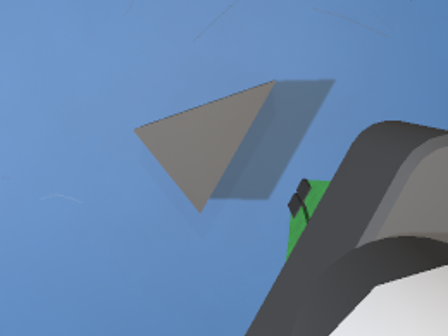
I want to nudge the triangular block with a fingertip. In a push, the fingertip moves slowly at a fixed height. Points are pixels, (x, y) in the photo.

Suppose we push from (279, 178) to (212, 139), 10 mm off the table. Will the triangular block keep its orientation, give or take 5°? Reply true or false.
true
